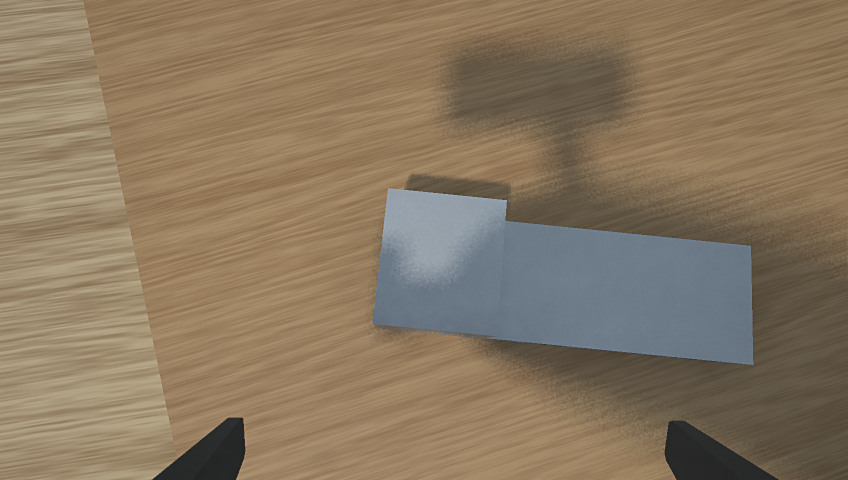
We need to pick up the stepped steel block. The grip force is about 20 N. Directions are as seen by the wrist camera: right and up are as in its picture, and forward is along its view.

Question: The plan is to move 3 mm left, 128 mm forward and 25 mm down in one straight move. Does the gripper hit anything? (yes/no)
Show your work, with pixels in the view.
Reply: Path of the gripper's tip: (457, 436) to (431, 389)
Height above the table: 125 mm to -5 mm
After 124 mm, a finger hits the table at (326, 397).
Answer: yes
